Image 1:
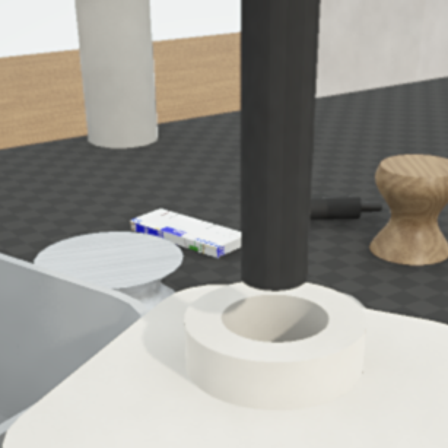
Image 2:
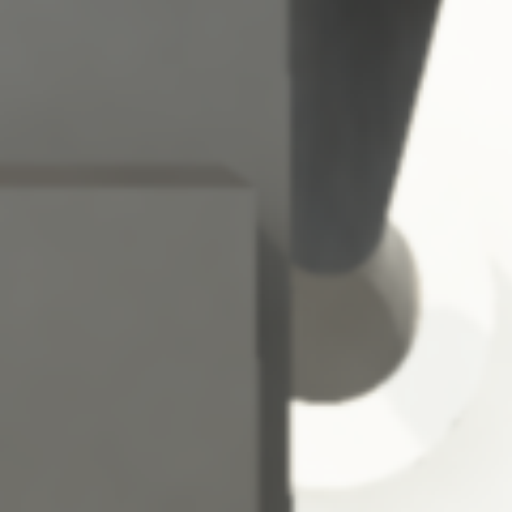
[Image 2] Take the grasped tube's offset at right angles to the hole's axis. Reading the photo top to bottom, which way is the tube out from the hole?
Toward the top
